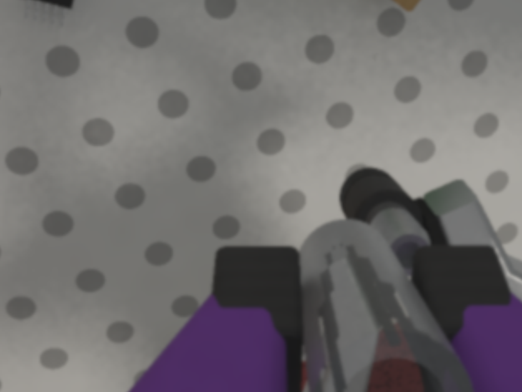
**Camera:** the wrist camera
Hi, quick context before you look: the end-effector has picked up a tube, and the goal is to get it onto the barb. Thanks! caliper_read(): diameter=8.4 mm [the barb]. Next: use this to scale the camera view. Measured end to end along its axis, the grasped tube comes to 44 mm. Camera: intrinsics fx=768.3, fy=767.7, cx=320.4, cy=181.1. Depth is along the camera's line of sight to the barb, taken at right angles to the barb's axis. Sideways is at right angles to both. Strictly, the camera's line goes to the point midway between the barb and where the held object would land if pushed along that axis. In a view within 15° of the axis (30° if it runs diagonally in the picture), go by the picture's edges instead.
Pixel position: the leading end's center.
[344, 266]
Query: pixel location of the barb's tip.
[409, 255]
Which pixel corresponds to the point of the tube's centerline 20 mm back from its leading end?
[360, 313]
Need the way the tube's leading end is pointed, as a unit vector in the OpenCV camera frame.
[-0.06, -0.16, 0.99]
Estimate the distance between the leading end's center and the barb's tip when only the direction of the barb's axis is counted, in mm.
9.5
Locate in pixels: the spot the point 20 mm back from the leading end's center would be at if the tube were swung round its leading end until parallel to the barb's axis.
[360, 313]
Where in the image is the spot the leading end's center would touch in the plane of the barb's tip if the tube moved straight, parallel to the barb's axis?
[338, 249]
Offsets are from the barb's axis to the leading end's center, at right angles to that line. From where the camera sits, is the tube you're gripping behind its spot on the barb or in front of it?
In front
